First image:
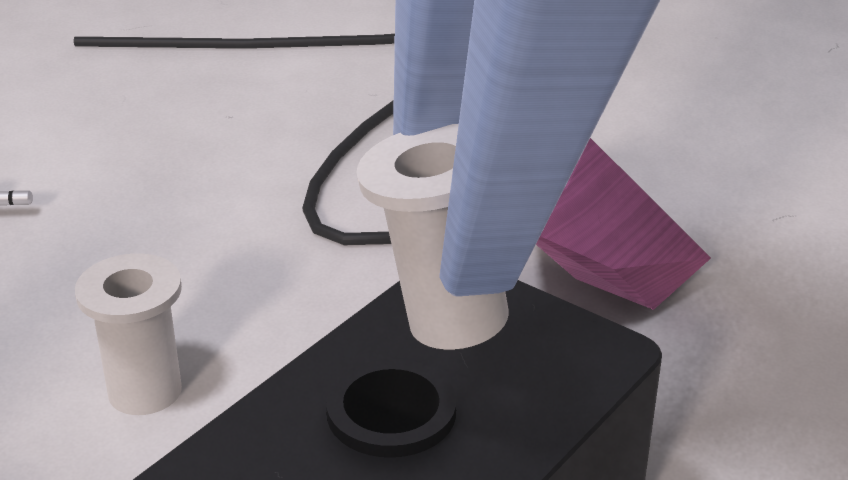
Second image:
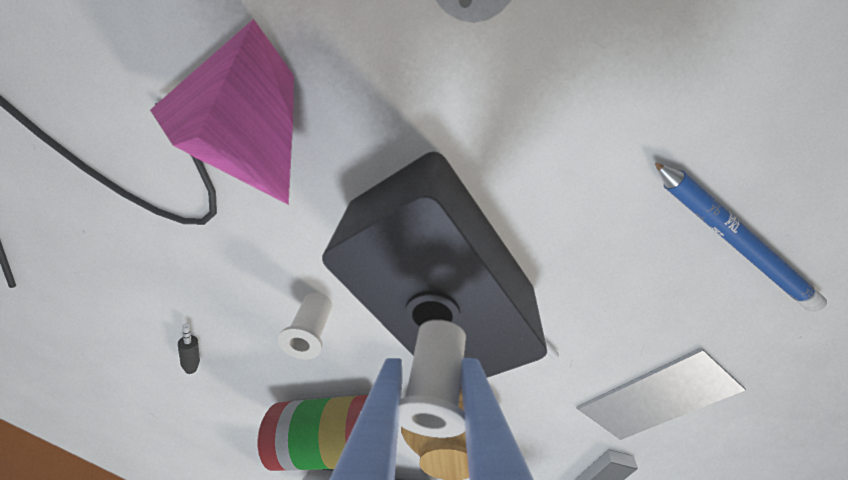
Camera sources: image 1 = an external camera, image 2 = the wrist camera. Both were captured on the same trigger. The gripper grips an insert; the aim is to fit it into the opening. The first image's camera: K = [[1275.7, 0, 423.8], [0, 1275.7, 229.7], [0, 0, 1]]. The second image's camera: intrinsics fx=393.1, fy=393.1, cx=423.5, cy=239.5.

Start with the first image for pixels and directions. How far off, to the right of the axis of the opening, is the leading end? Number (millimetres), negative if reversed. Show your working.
Leading end at [458, 317], opening at [391, 400]
Gap along the axis ≈ 17.2 mm
Pushed straight in, it lands at [457, 405]
Its miss has a component of 65.7 px to the right
Scale that way ≈ 6.41 px/mm
Offset = 65.7 / 6.41 = 10.2 mm
Answer: 10.2
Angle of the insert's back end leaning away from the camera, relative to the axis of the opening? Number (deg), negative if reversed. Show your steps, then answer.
Leading end at [458, 317]
20 mm back along its center line: [436, 204]
If it were straight, that would be at [461, 204]
The difference has a component of 1.9 px further from the camera
At about 3.89 px/mm, that's 1.9 / 3.89 = 0.5 mm
Its back end leans asin(0.5 / 20) = 1° that way, so its leading end points nearer to the camera
Answer: 1
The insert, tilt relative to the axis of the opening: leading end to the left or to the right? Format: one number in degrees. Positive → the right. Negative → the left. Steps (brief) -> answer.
Leading end at [458, 317]
20 mm back along its center line: [436, 204]
If it were straight, that would be at [461, 204]
The difference has a component of 24.4 px to the left
At about 7.17 px/mm, that's 24.4 / 7.17 = 3.4 mm
Its back end leans asin(3.4 / 20) = 10° that way, so its leading end points to the right
Answer: 10
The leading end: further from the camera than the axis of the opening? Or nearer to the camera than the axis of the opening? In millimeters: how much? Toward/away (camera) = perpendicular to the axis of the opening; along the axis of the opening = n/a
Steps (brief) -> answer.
The first image: leading end at [458, 317], opening at [391, 400]
The second image: leading end at [442, 334], opening at [432, 316]
Let g be the gap along the axis, d the offset away from the first image's camera, and s the offset to the right in the first image
s ≈ 10.2 mm
In the first image it looks 11.9 mm out along the axis: 0.75 g + 0.66 d - 0.02 s = 11.9
In the second image it looks 3.7 mm across the axis (right is positive): -0.97 d + 0.24 s = 3.7
Solving: g = 17.3 mm, d = -1.3 mm
Answer: nearer, 1.3 mm
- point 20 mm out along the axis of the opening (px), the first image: [389, 297]
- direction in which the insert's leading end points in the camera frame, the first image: [0.17, 0.83, 0.53]
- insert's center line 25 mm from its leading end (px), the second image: [430, 413]
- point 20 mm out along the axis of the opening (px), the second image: [427, 360]
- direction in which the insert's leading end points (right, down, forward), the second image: [0.16, -0.67, 0.72]
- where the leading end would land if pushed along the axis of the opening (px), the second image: [444, 297]
